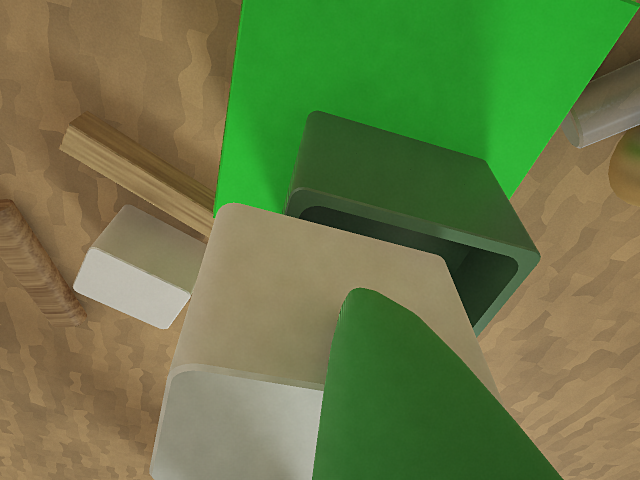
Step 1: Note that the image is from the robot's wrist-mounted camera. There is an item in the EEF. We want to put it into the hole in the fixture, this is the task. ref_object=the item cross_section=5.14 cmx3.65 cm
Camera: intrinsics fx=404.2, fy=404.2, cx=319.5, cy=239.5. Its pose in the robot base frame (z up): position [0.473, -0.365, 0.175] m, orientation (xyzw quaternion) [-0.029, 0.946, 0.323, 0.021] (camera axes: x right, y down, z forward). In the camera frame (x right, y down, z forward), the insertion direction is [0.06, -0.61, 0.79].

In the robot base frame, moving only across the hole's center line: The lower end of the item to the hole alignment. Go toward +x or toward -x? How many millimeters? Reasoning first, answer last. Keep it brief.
Move to the right ≈ 17.2 mm, along [-1.00, -0.10, 0.00]
Move away from the viewer ≈ 5.0 mm, along [-0.10, 1.00, 0.00]
x: 17.2 × -1.0 + 5.0 × -0.1 = -17.7 mm
So: -x, 17.7 mm
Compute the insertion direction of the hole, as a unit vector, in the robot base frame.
[0.00, 0.00, -1.00]
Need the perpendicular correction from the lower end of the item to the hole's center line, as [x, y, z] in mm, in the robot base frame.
[-17.6, 3.3, 0.0]
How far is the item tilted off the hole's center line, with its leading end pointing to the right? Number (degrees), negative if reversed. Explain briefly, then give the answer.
Leading end at (315, 288)
30 mm back along its center line: (319, 409)
If it were straight, that would be at (304, 408)
The difference has a component of 14.9 px to the right
At about 5.66 px/mm, that's 14.9 / 5.66 = 2.6 mm
Its back end leans asin(2.6 / 30) = 5° that way, so its leading end points to the left
So: -5
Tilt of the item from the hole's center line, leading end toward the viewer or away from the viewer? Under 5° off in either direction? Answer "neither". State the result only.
neither
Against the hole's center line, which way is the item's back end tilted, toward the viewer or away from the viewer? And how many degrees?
away, 1°
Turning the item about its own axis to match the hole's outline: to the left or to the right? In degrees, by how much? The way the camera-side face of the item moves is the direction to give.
left, 3°
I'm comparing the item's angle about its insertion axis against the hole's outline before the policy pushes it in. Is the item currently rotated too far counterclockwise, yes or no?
No.
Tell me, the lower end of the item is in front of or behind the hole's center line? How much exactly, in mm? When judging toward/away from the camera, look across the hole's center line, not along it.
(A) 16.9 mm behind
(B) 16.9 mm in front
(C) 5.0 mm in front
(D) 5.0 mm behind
C
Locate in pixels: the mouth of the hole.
(387, 290)
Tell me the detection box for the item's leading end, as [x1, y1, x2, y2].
[196, 199, 447, 351]
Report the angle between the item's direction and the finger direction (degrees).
0°
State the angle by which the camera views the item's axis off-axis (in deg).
45°
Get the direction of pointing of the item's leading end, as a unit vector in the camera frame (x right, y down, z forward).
[-0.03, -0.62, 0.79]
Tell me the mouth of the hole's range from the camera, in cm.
10.2 cm
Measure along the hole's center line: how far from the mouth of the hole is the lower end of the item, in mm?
4.6 mm
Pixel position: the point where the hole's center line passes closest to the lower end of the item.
(388, 303)
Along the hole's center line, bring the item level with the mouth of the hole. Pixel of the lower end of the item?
(317, 275)
